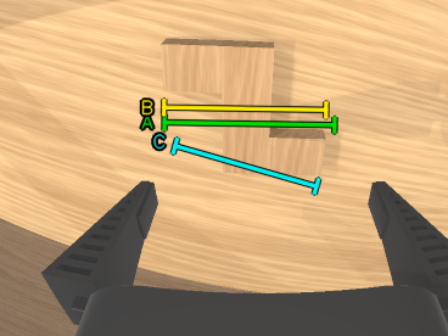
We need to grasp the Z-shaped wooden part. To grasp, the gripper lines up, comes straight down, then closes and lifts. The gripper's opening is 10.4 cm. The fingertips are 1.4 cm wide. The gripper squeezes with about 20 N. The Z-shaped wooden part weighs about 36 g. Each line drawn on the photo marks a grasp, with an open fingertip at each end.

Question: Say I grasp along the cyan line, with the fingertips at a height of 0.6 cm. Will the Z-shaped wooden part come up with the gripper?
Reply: No
